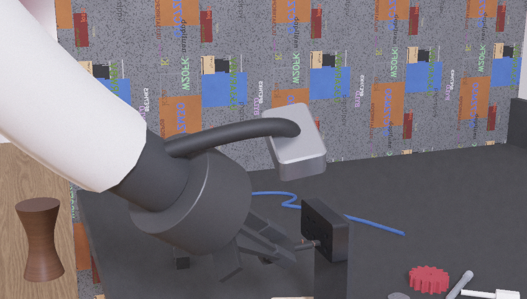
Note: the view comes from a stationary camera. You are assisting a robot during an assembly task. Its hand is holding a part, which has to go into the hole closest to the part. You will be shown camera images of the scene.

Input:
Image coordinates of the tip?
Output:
(319, 242)
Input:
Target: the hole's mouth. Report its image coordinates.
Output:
(319, 243)
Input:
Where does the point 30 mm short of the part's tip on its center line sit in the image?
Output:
(290, 247)
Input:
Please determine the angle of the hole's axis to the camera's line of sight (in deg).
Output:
68 degrees
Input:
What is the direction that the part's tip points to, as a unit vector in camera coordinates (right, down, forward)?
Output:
[0.95, -0.13, 0.29]
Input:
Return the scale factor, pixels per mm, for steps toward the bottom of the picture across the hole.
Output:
1.1
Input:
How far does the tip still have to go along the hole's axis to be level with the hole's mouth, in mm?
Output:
0.6 mm
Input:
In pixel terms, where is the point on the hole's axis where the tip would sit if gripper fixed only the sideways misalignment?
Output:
(319, 243)
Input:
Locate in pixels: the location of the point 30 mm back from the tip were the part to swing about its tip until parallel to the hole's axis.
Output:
(290, 246)
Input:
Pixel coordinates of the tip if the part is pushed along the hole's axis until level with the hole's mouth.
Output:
(320, 242)
